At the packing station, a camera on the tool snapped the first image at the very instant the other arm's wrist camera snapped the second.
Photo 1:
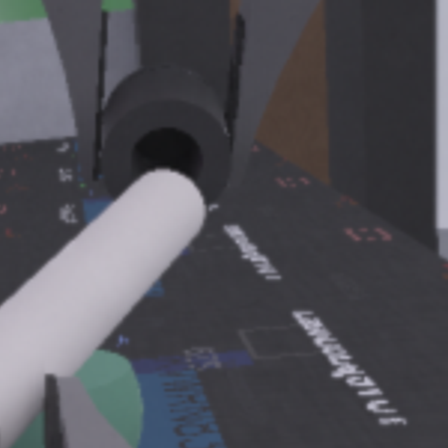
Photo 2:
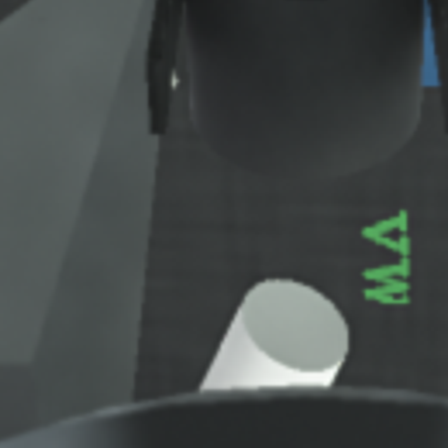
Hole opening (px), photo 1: [165, 162]
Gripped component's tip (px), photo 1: [166, 208]
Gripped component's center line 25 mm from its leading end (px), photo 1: [108, 267]
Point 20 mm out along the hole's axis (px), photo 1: [169, 203]
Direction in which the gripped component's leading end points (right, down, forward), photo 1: [0.44, -0.44, 0.78]
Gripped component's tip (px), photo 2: [295, 324]
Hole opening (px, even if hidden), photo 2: [305, 102]
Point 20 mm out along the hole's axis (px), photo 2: [305, 250]
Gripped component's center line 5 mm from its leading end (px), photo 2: [279, 354]
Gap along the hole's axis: 29 mm
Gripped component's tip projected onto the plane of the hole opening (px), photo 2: [294, 117]
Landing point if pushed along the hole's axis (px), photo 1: [160, 149]
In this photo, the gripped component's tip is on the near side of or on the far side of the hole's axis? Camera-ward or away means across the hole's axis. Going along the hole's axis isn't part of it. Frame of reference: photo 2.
Near side
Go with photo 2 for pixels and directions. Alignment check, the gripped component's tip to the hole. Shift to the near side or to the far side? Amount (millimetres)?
2 mm to the far side
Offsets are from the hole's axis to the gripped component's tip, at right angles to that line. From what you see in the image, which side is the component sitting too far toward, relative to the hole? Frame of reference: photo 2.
The left
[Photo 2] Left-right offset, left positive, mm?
1 mm
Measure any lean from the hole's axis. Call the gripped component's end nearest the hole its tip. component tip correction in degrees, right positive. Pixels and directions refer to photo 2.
-21
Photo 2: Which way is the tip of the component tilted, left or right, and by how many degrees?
Right, 21 degrees
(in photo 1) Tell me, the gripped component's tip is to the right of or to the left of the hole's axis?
Left
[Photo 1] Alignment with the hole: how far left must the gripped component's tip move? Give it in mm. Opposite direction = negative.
-1
